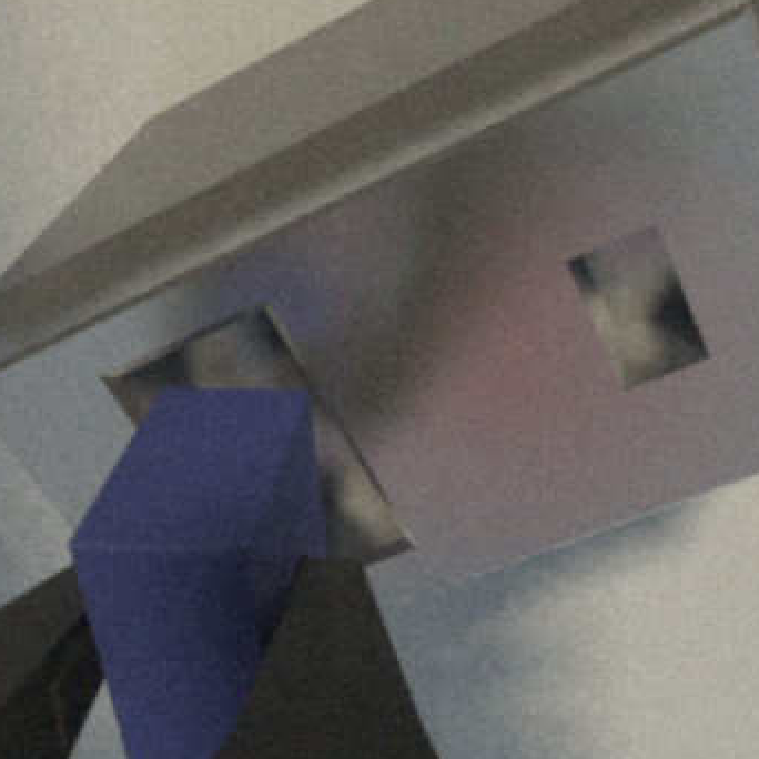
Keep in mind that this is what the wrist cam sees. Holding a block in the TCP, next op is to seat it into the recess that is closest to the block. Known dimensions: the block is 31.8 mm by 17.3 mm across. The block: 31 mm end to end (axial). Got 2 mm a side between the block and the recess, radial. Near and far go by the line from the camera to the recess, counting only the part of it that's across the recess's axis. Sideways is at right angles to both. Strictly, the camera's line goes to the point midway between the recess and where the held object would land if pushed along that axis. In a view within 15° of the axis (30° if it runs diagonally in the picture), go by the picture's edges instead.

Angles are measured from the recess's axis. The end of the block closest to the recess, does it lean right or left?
It leans right.
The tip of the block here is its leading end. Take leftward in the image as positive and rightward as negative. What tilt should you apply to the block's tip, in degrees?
1.6°
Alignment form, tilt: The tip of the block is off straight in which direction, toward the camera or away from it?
The tip is off straight by 1.7° toward the camera.
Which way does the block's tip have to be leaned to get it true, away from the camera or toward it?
Away
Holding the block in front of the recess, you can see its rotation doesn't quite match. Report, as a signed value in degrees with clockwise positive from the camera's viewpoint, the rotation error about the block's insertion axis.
+24.5 degrees
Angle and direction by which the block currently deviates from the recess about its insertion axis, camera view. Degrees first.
24.5° clockwise
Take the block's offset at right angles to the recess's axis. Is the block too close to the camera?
No.
